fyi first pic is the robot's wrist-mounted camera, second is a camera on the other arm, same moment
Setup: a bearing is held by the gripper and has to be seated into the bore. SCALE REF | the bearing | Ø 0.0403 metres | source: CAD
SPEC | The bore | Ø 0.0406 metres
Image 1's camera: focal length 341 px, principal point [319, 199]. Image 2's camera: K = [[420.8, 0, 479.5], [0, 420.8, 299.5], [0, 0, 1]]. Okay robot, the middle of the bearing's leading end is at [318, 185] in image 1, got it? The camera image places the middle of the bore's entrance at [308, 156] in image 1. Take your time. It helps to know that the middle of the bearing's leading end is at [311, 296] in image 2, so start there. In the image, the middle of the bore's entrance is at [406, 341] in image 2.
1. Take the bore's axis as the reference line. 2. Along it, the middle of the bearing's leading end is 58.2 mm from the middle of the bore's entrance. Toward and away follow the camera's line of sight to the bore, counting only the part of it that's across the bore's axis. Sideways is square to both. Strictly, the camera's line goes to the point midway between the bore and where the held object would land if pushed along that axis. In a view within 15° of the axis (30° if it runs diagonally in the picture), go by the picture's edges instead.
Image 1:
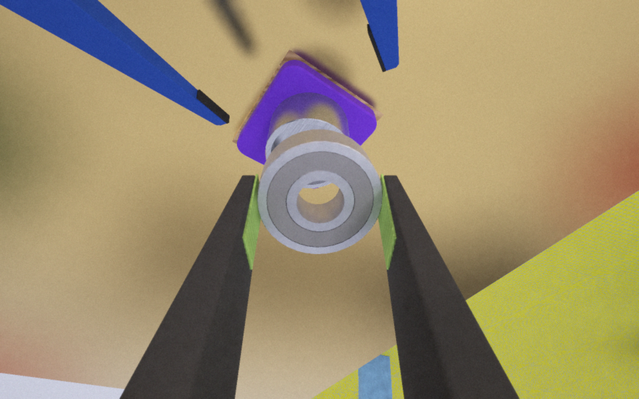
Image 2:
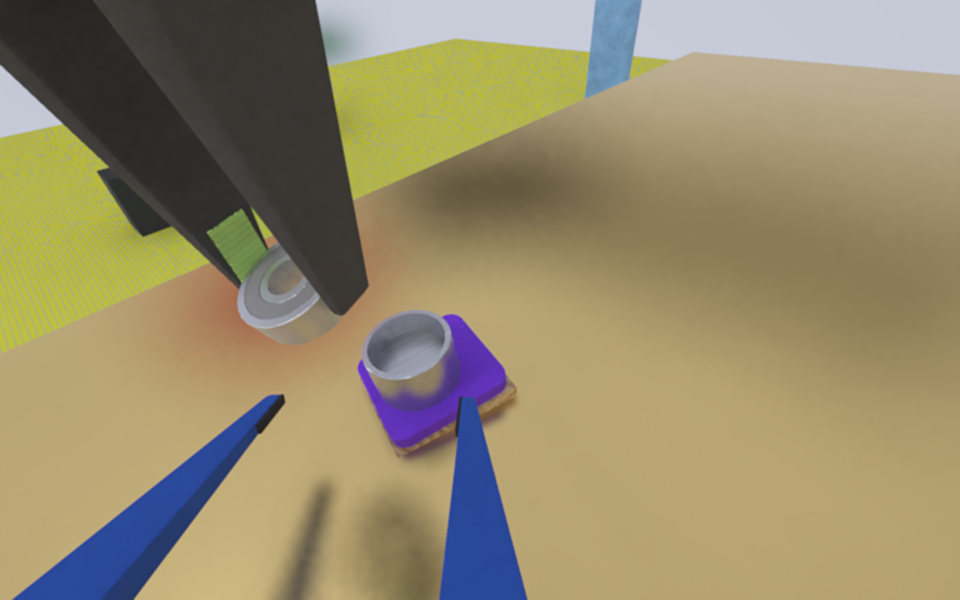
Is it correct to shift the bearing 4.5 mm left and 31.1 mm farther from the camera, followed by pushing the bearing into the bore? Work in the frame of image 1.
Not yet. Swing the bearing's rear end 3 degrees left and 17 degrees farther from the camera, pivoting on its leading end. Then make that move, and guide it straight in.
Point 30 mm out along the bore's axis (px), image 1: [306, 194]
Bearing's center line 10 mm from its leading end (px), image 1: [319, 197]
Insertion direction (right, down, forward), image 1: [0.00, -0.69, 0.72]
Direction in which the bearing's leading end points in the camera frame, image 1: [-0.06, -0.45, 0.89]
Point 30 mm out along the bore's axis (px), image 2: [389, 298]
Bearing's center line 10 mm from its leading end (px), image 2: [293, 282]
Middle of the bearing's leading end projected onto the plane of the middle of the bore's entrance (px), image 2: [362, 386]
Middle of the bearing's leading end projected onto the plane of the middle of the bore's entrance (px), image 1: [318, 104]
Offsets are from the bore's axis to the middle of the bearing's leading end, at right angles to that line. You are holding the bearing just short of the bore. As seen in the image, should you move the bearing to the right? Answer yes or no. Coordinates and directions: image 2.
Yes
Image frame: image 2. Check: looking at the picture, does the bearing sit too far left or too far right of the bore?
Too far left
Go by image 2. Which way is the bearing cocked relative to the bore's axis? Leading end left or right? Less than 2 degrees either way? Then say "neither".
Right
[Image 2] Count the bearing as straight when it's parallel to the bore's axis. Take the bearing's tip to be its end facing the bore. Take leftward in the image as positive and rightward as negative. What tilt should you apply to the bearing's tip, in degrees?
16°
